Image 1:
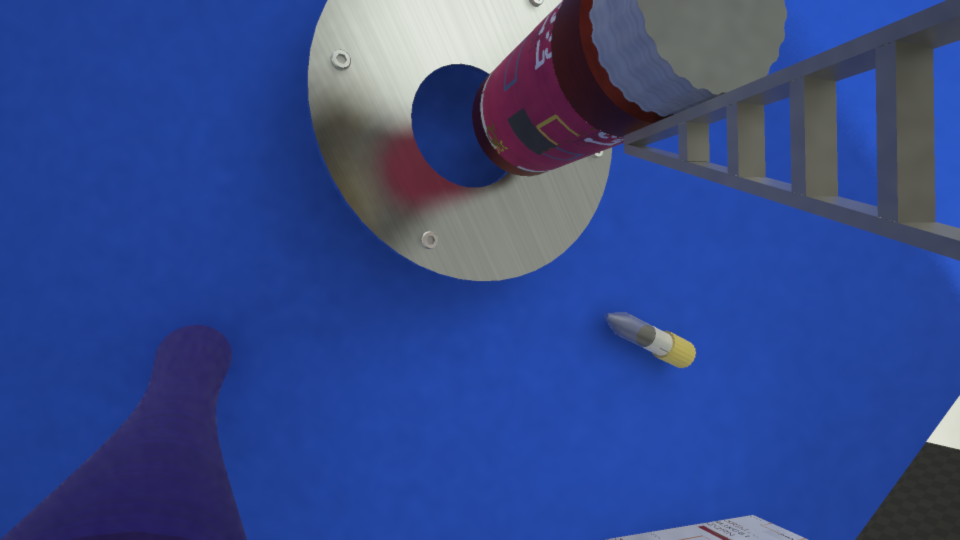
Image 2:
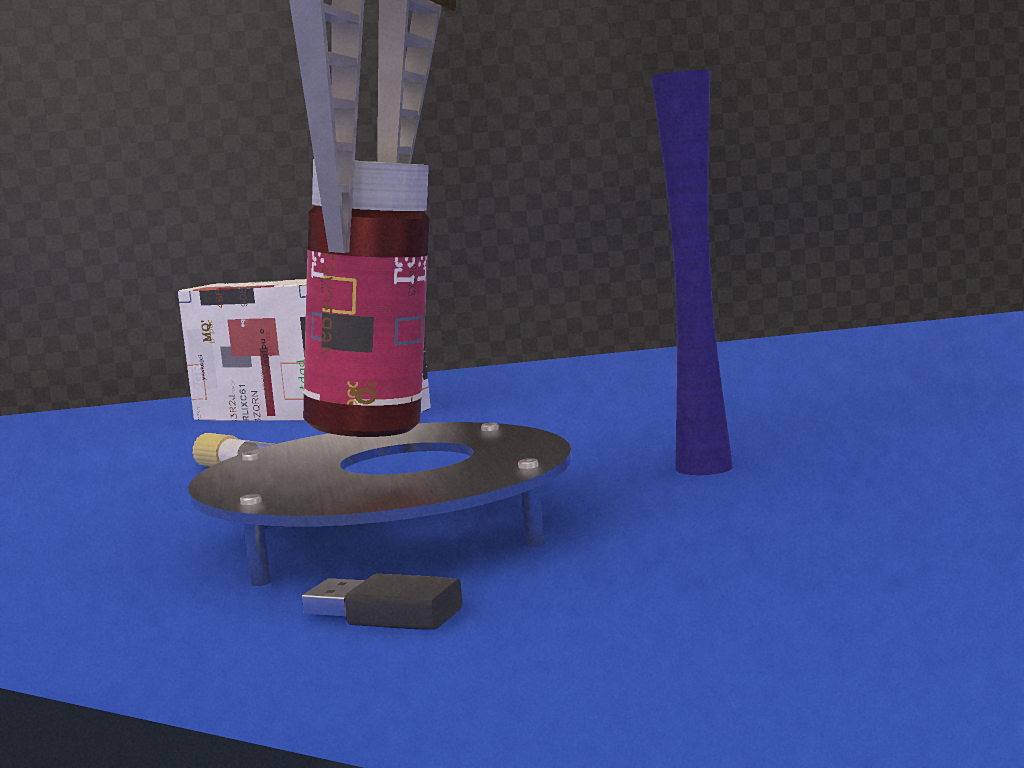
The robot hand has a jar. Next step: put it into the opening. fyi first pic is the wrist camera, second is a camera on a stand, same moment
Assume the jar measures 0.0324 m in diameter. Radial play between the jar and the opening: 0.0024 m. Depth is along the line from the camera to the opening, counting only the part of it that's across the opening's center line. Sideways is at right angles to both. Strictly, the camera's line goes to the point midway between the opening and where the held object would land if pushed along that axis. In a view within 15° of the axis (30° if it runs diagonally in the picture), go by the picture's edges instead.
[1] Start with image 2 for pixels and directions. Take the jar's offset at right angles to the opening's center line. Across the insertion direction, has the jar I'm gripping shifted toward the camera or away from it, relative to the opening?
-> It has shifted away from the camera.
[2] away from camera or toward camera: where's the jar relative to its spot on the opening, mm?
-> away from camera, 4.8 mm
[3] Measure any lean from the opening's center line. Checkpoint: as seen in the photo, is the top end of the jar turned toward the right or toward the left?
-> right
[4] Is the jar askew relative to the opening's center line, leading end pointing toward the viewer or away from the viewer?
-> away
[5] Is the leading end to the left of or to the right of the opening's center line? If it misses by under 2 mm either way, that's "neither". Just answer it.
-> left
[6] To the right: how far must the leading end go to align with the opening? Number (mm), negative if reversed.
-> 11.5
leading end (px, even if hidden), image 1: (521, 122)
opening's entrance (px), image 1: (469, 126)
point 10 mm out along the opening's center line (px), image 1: (485, 116)
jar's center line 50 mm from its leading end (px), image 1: (626, 54)
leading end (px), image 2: (361, 425)
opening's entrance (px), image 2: (406, 457)
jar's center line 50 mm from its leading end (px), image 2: (368, 245)
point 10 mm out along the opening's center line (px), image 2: (403, 422)
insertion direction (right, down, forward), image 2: [0.08, 0.98, 0.16]
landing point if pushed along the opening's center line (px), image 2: (365, 458)
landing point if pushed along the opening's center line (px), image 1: (504, 131)
